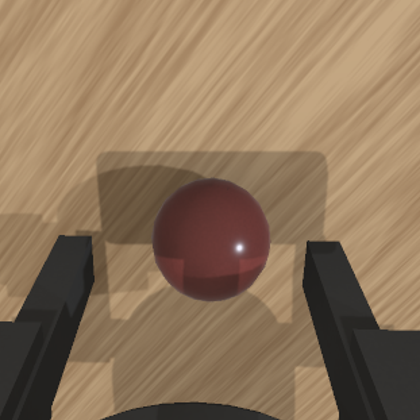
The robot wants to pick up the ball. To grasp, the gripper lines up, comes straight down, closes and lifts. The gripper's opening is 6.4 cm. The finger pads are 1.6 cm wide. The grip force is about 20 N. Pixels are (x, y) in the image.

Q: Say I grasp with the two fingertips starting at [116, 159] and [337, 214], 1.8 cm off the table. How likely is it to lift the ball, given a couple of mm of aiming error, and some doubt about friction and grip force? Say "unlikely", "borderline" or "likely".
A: borderline
